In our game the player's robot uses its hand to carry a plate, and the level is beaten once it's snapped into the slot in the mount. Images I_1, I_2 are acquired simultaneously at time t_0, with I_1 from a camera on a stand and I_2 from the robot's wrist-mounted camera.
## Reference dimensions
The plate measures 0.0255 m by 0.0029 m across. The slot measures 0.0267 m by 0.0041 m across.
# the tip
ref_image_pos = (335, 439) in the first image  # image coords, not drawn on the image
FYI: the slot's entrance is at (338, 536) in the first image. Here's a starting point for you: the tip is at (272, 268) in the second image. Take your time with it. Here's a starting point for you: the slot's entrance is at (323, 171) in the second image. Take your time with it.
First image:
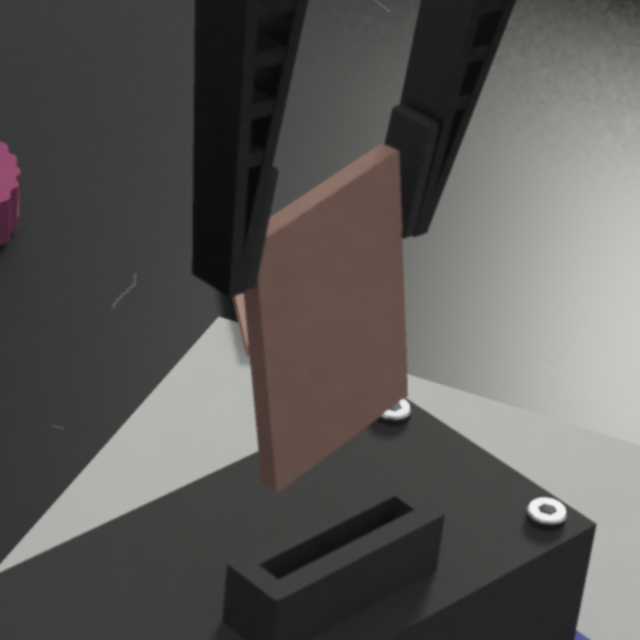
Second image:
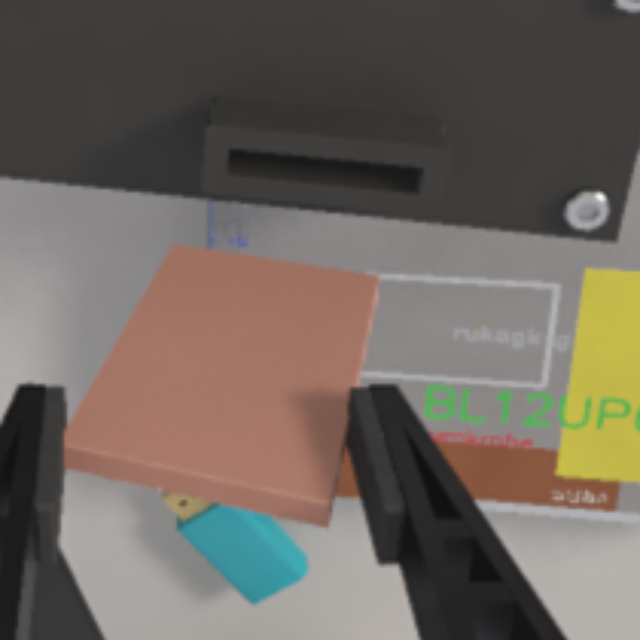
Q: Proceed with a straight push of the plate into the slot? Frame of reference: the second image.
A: No. Tilt the plate's tail end 10° to the right and 2° further from the camera, pivoting on its tip. Twist it 3° clockwise, as seen from its tail end. Move the plate 7 mm to the right and 3 mm nearer to the camera. Then slide it straight in.
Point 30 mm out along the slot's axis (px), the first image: (358, 361)
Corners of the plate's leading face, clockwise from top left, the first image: (261, 484), (392, 387), (408, 396), (276, 494)
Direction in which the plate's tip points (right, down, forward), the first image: [0.09, 0.75, 0.66]
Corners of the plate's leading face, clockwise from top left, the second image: (173, 242), (379, 274), (377, 295), (173, 263)
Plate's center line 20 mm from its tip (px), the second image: (237, 358)
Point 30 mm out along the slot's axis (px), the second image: (331, 287)
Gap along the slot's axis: 22 mm
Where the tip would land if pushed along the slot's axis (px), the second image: (274, 188)
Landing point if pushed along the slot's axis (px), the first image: (321, 566)
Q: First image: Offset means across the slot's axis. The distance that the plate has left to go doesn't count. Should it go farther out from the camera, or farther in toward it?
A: Farther out from the camera, 7 mm.
